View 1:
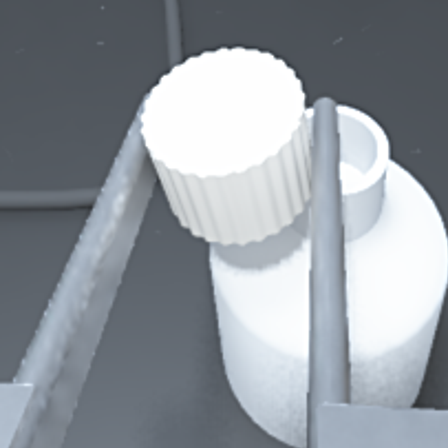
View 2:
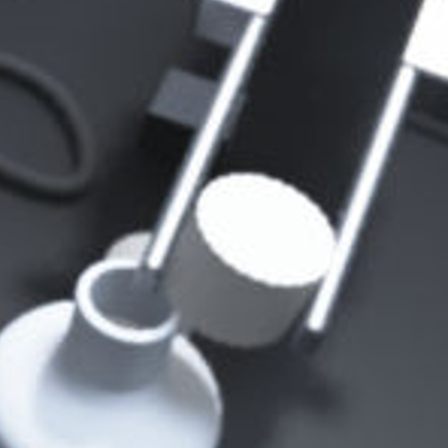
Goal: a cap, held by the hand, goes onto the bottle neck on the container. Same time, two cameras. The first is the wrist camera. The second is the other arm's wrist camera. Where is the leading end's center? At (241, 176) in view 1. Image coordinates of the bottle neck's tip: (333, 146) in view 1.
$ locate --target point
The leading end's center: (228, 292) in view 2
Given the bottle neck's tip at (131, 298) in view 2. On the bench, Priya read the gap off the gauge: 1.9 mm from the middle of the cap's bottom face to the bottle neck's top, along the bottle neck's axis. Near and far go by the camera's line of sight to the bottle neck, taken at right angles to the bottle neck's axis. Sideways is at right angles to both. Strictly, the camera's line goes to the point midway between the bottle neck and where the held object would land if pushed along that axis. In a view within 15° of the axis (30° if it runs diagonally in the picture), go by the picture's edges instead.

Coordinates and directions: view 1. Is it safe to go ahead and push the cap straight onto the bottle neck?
Not yet. Swing the cap's rear end 7° to the right, pivoting on its leading end. Move the cap 17.7 mm to the right and 8.7 mm further from the camera. Then push it straight on.
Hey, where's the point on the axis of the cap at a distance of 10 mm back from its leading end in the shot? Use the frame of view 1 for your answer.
(232, 142)
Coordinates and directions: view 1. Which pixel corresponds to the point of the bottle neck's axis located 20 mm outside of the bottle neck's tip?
(337, 74)
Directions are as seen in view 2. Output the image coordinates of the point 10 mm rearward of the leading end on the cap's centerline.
(247, 260)
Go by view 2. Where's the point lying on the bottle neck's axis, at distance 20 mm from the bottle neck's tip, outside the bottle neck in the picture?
(153, 229)
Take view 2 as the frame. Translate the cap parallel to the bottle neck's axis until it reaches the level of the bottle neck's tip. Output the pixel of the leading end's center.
(225, 298)
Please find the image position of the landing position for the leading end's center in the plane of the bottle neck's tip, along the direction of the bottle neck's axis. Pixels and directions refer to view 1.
(241, 183)
